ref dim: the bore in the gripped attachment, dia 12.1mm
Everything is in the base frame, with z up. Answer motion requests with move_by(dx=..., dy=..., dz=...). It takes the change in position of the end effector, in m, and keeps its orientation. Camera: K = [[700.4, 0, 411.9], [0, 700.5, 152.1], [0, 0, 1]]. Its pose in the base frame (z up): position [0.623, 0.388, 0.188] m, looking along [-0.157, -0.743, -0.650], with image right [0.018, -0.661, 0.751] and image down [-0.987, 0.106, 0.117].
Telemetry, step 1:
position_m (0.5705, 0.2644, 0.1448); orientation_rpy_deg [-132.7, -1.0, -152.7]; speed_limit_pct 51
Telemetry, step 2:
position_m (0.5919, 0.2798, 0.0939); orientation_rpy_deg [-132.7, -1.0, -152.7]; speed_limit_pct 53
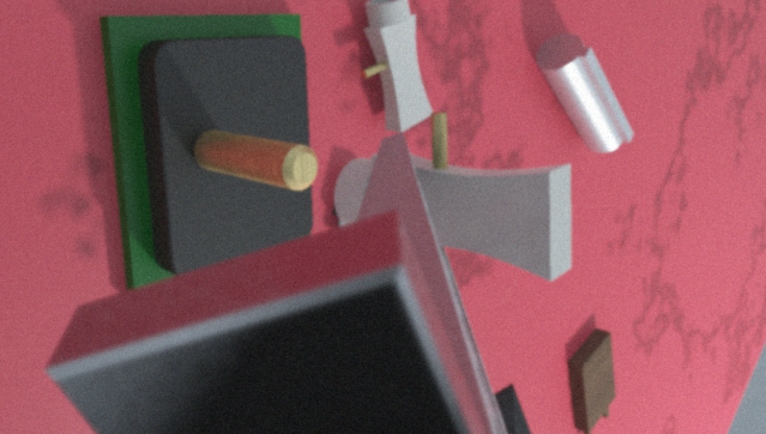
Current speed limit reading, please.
53%

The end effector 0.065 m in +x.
move_by(dx=0.0650, dy=0.0000, dz=0.0000)

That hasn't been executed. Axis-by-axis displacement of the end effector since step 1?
(0.0214, 0.0154, -0.0509)
